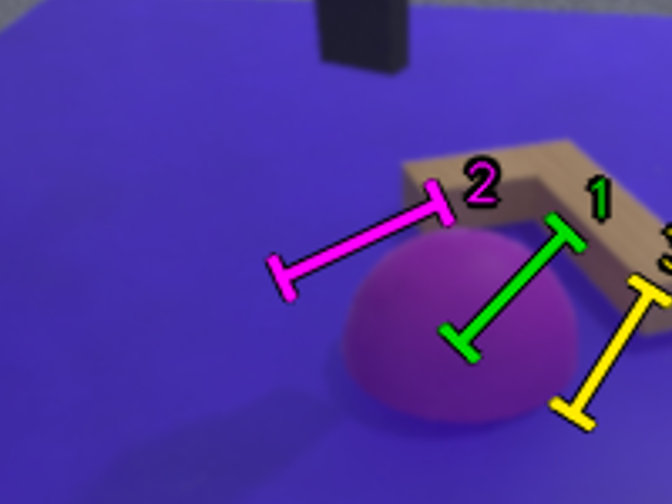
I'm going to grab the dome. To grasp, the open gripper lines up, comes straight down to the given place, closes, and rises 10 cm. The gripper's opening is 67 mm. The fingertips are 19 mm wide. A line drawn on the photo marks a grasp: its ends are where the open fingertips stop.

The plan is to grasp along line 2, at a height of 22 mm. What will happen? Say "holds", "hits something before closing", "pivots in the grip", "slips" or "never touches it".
never touches it
